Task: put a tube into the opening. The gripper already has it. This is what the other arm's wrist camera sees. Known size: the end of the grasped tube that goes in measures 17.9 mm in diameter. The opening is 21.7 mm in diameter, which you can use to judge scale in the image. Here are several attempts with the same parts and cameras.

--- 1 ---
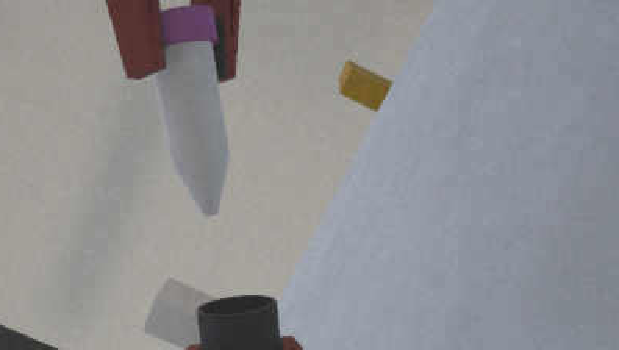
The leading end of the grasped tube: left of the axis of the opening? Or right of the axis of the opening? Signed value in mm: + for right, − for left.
-4.5

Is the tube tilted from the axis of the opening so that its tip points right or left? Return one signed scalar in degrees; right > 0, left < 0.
+4
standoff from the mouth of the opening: 25.5 mm

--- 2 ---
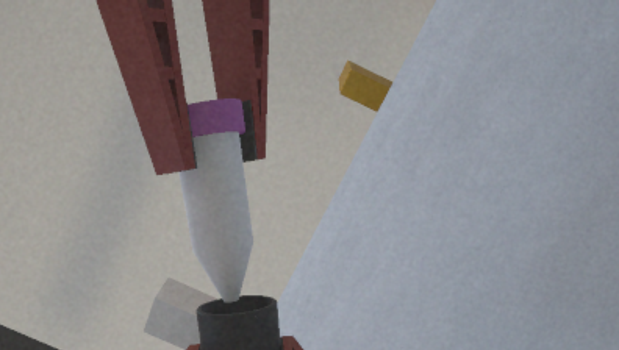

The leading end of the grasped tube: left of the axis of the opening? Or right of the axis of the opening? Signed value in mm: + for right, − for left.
-1.3

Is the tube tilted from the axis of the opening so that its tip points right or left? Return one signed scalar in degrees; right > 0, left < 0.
+2
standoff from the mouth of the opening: 1.1 mm

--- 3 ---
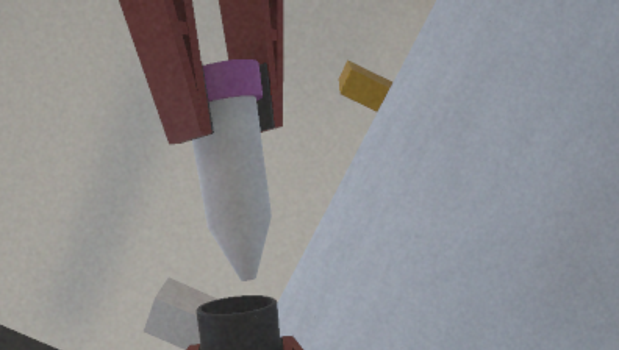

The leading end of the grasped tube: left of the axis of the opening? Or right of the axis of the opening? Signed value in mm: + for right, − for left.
+4.3

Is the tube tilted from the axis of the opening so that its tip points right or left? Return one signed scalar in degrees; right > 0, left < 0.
+3
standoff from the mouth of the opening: 7.9 mm

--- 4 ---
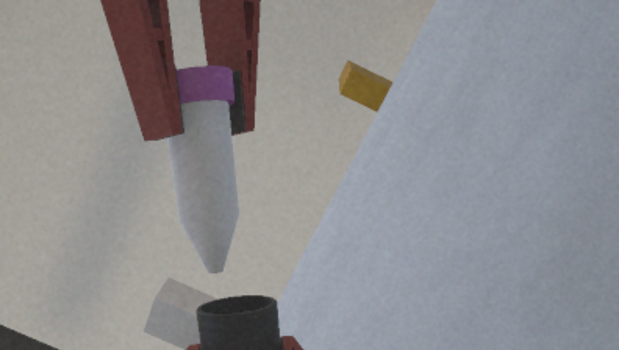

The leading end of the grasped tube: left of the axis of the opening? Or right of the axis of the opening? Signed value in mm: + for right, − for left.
-5.1

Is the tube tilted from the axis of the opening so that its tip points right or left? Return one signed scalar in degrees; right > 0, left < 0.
0
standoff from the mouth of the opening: 9.5 mm

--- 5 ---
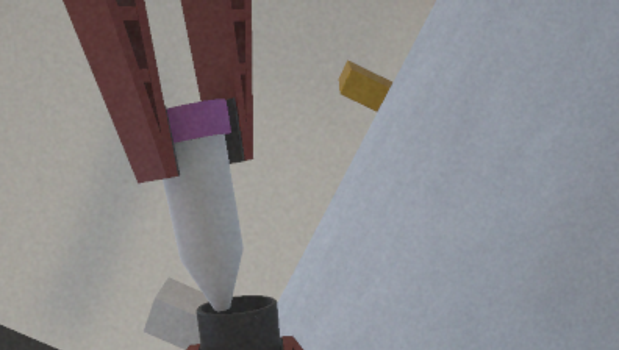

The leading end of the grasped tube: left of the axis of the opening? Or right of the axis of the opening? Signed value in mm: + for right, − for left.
-4.2

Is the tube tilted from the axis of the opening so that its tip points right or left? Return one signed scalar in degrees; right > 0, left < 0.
+4
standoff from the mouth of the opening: 0.4 mm

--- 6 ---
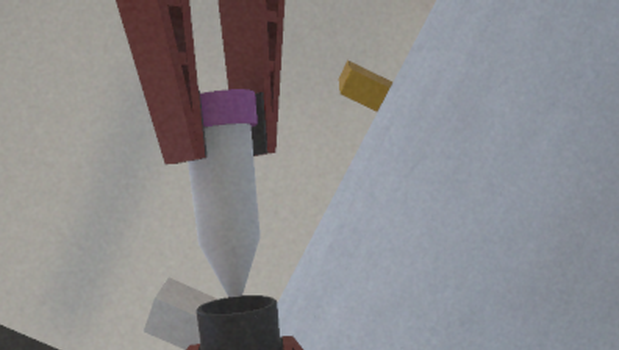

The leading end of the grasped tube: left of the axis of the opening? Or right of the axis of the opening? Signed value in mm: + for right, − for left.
0.0

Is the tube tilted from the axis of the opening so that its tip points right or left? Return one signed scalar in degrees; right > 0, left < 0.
0
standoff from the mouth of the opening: 2.8 mm

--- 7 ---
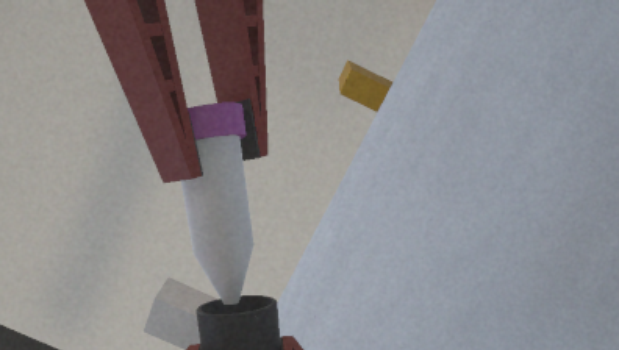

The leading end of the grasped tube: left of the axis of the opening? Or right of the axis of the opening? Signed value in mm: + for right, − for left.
-1.3

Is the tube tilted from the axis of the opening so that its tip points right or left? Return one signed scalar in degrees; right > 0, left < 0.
+2
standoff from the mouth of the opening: 0.3 mm

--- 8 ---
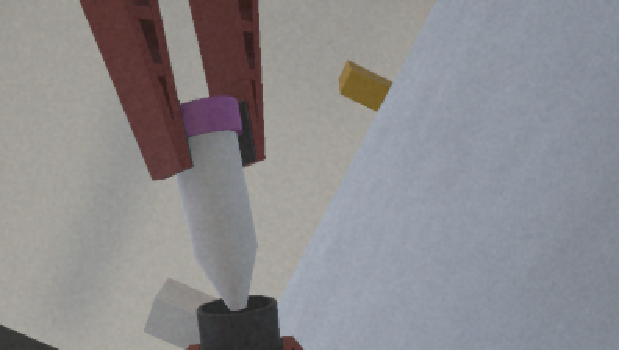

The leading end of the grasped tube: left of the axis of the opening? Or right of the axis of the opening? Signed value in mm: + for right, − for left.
+0.4

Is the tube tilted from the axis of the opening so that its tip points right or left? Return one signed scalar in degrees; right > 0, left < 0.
+6
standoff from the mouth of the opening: 0.5 mm
